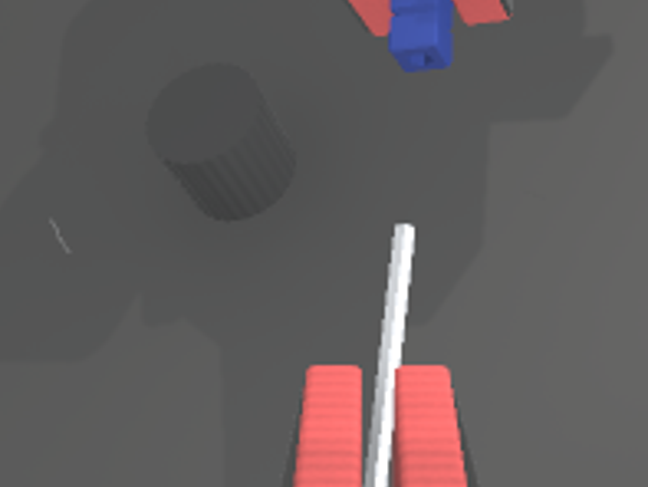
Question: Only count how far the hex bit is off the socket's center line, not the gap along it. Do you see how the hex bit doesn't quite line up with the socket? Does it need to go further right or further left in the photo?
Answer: It needs to go further right.

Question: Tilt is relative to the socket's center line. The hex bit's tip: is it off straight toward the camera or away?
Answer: Away, by 8°.

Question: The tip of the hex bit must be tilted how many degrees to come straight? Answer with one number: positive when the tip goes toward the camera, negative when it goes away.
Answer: +8°

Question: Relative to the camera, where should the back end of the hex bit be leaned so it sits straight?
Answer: Away from the camera

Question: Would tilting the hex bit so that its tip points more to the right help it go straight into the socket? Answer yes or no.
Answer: no

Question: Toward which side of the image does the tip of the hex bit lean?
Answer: Right

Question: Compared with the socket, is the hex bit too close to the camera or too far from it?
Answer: Too far
